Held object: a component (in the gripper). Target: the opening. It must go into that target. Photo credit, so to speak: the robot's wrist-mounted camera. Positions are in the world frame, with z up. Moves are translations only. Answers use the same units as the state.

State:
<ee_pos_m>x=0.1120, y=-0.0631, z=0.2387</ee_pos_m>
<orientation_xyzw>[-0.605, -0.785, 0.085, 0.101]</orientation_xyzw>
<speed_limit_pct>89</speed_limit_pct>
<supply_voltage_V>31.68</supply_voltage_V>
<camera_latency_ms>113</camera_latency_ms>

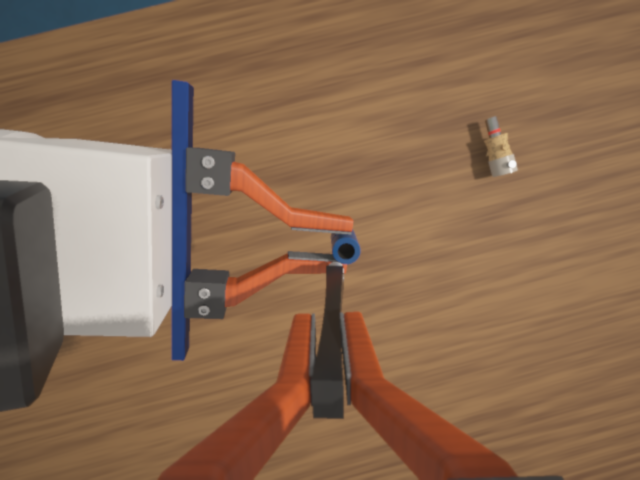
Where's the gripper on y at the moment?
-0.0631 m
